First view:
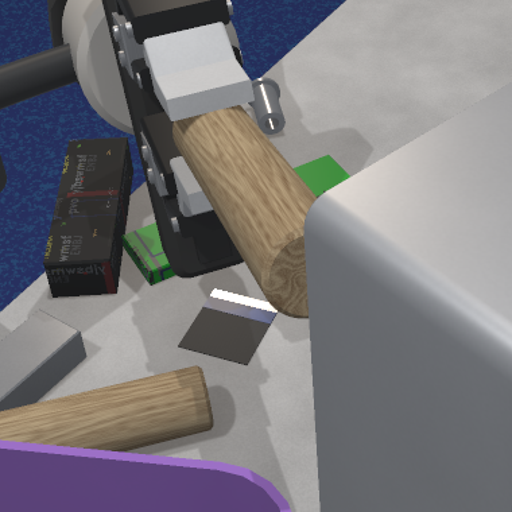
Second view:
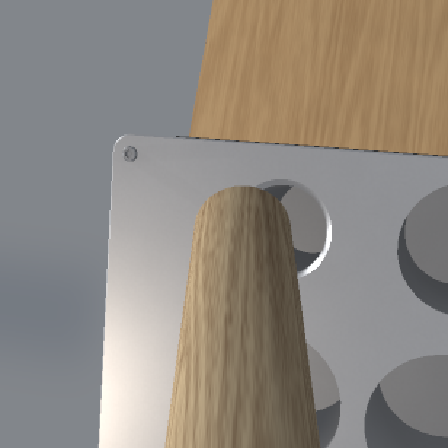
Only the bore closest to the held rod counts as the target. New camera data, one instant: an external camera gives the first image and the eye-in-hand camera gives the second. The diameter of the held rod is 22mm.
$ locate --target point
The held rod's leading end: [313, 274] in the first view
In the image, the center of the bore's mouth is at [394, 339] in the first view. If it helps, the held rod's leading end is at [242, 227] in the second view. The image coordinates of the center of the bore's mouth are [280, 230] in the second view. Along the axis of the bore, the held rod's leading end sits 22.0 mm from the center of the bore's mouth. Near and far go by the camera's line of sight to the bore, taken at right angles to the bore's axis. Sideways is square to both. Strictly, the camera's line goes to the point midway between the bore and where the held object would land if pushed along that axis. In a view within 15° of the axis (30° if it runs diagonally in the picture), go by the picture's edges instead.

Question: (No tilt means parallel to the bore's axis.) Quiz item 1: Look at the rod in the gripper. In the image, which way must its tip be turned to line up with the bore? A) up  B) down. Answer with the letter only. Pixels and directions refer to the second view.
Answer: B
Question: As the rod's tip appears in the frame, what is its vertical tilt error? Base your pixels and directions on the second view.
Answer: Tip tilted up
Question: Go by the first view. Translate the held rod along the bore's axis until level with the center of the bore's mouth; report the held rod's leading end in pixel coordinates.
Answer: [385, 330]
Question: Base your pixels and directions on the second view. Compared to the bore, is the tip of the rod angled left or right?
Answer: Left.
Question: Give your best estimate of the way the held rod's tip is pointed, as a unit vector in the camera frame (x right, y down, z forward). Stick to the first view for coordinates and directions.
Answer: [0.35, 0.36, -0.87]
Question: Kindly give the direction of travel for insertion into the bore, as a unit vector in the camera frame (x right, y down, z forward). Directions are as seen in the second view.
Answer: [0.27, -0.11, 0.96]
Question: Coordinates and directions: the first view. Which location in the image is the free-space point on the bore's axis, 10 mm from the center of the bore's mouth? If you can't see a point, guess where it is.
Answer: [360, 313]
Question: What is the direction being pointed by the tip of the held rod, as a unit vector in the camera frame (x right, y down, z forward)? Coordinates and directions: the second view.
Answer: [0.00, -0.49, 0.87]
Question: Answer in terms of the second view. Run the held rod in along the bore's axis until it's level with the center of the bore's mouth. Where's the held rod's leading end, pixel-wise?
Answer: [265, 219]
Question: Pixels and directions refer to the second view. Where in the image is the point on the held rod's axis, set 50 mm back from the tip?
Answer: [242, 368]
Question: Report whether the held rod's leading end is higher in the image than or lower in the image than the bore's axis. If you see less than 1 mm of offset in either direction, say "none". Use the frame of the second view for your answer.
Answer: Higher
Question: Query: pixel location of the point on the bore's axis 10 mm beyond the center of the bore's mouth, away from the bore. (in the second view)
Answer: [272, 234]
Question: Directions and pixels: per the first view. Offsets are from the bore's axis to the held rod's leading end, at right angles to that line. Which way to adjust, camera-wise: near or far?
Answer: Far.
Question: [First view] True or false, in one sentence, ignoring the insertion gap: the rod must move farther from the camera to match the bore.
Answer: True, it must move farther from the camera.
